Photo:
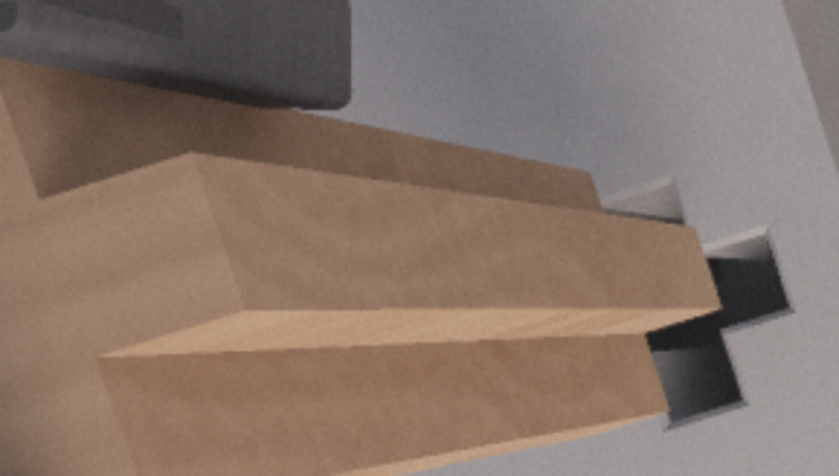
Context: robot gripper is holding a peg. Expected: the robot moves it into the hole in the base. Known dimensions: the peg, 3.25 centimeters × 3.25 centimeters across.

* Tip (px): [590, 304]
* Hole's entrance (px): [668, 304]
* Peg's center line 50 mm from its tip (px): [305, 304]
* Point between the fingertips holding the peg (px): [259, 303]
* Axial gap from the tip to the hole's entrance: 17 mm
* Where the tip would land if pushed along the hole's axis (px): [652, 304]
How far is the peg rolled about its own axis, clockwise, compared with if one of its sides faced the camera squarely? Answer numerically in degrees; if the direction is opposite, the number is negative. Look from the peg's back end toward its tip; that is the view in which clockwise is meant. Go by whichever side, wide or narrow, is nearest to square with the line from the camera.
-17.3
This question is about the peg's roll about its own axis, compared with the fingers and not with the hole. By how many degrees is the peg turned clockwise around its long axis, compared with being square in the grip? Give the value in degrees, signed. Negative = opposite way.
-18.5
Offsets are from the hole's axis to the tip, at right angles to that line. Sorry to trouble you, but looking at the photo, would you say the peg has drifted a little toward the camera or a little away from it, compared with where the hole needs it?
away
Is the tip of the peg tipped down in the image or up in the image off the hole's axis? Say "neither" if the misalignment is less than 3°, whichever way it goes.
neither
